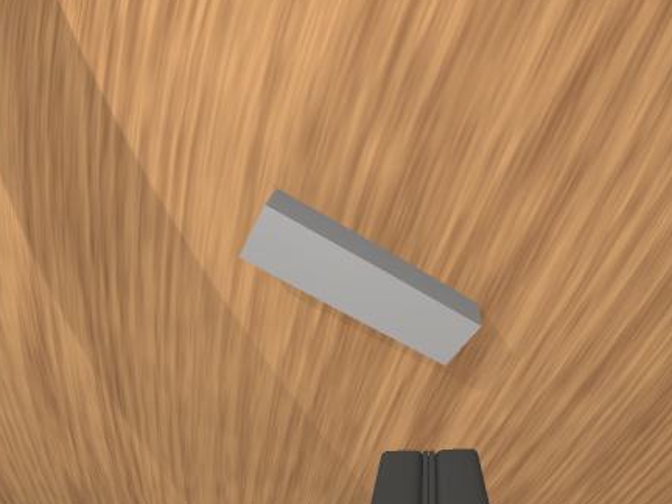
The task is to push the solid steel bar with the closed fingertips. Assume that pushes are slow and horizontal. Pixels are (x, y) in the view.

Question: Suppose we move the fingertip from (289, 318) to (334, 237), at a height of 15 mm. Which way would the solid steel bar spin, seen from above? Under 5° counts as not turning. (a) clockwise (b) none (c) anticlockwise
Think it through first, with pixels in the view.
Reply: In the view, it goes mostly up.
The center of mass is at (364, 280). Projected to the push's height, it's at (363, 284).
The push's line passes left of the center of mass.
Pushing up, left of the center of mass, turns it clockwise.
Answer: a
